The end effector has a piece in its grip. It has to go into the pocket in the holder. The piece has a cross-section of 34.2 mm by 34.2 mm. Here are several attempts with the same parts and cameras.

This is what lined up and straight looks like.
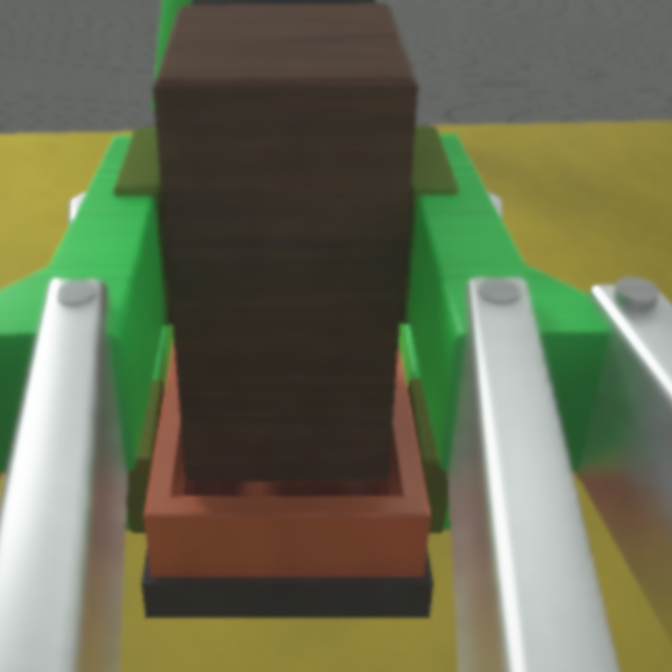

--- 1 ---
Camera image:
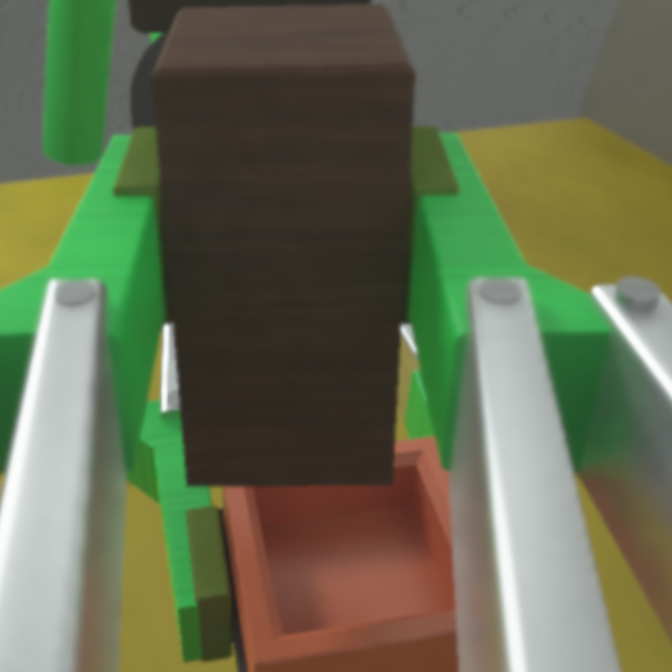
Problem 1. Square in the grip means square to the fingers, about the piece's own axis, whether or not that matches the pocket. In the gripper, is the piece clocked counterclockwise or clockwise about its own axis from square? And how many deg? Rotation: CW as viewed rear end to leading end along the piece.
0.0°

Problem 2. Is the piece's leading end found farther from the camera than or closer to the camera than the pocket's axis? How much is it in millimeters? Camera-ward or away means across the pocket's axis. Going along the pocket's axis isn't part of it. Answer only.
Farther, 3.9 mm

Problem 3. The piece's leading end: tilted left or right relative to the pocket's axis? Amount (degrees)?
Right, 0.8°

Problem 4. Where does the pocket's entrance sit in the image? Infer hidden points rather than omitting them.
[356, 534]

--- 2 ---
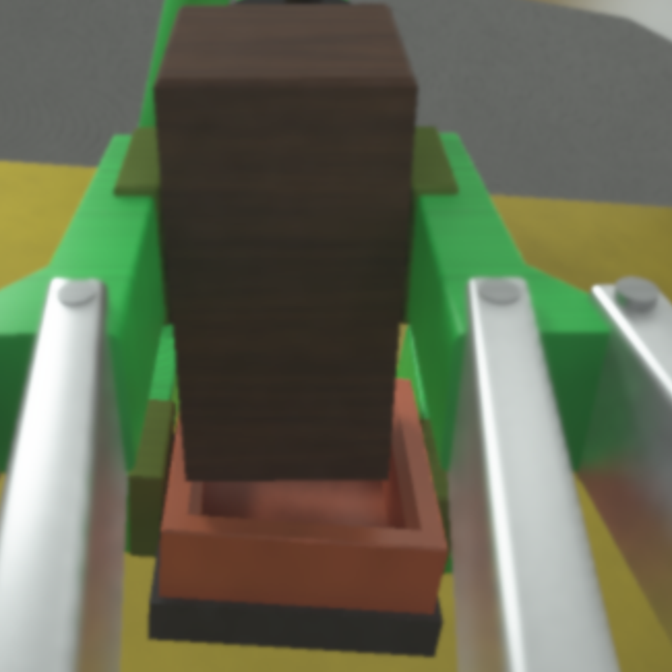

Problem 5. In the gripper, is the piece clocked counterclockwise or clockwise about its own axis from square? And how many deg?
0.0°

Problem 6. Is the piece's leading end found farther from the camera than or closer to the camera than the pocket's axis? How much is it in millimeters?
Farther, 2.0 mm

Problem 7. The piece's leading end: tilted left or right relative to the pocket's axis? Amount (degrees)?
Right, 5.0°

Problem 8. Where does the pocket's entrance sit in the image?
[302, 444]

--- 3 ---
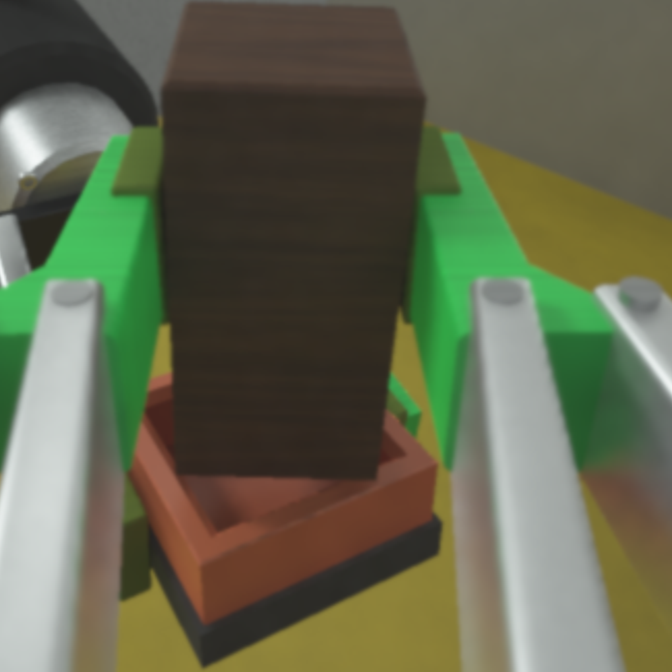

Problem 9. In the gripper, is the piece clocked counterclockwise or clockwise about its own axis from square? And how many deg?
0.0°

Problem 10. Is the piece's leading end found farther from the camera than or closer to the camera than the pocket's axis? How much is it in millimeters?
Closer, 0.2 mm

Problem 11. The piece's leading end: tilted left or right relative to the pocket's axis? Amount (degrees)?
Left, 2.3°

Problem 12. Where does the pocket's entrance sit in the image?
[262, 425]

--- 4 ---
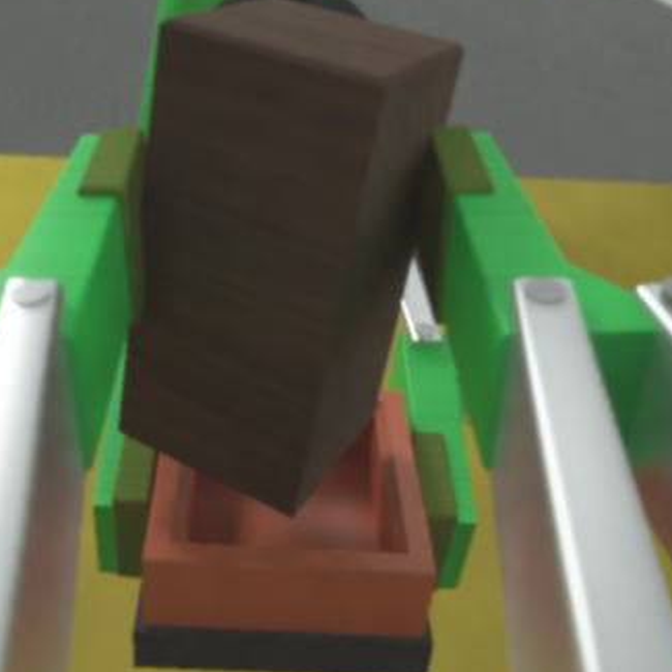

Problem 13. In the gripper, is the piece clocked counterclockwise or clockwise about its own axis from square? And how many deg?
Clockwise, 27.5°

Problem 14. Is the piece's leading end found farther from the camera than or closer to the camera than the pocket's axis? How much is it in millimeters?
Farther, 2.1 mm

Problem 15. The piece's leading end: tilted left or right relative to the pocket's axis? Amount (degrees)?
Left, 5.3°

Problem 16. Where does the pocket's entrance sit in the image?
[288, 464]

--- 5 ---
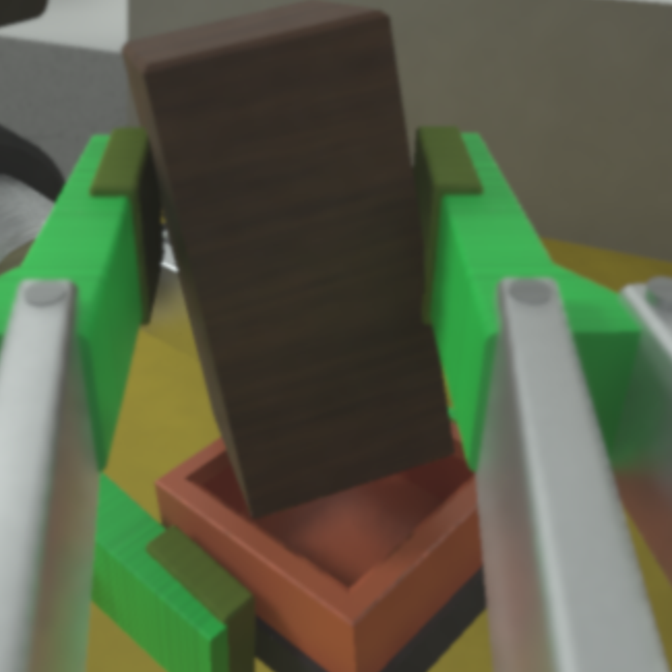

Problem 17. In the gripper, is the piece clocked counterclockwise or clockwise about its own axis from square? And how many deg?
Counterclockwise, 14.8°

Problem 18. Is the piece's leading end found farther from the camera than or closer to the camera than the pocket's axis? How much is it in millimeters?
Farther, 1.9 mm

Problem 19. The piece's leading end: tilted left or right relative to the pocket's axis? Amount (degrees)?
Right, 6.5°

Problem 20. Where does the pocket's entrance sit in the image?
[339, 468]

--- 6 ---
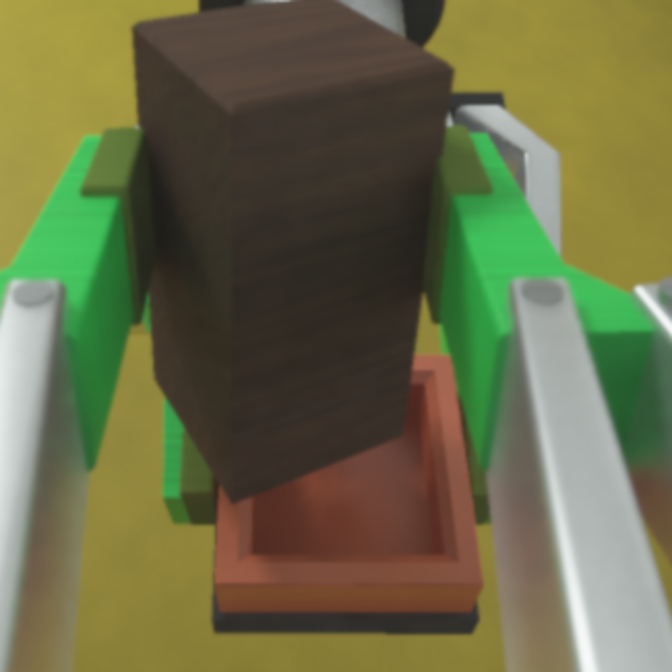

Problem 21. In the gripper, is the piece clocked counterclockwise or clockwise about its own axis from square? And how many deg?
Counterclockwise, 28.7°

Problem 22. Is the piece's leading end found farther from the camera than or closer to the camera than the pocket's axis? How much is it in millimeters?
Farther, 4.9 mm

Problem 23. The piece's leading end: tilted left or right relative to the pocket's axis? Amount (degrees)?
Left, 0.9°

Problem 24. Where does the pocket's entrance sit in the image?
[343, 459]
